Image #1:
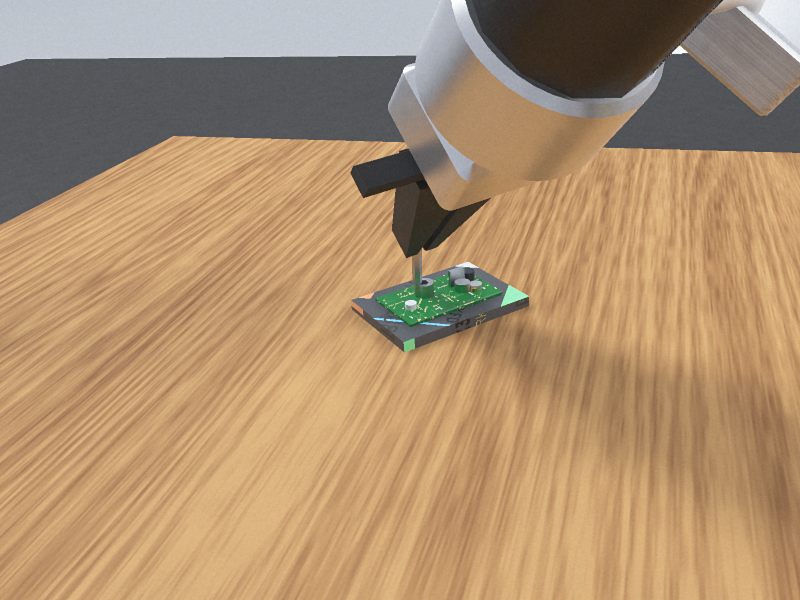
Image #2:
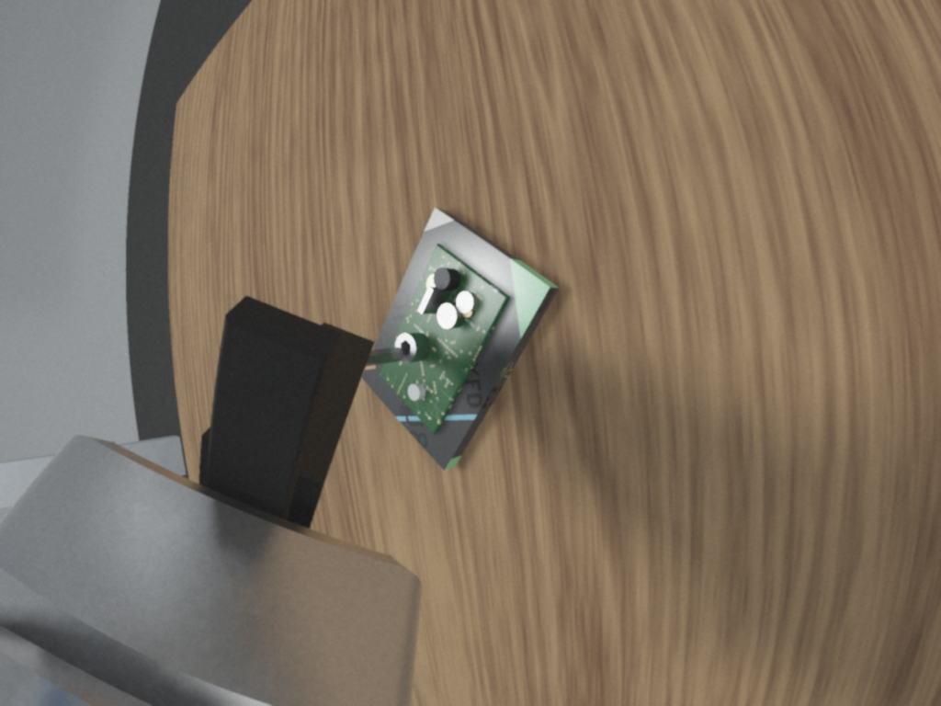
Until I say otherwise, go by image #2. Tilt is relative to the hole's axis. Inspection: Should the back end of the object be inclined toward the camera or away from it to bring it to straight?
The back end should be inclined 3° away from the camera.
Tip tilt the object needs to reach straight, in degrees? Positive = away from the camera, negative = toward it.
-3°
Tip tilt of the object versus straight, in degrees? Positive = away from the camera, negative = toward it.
+3°
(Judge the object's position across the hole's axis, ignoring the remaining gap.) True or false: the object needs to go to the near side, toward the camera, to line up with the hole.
True
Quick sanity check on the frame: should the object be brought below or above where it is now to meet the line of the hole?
Above
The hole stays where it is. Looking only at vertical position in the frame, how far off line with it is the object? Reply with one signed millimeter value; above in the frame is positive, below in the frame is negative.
-2 mm
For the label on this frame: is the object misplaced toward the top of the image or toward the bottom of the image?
Bottom
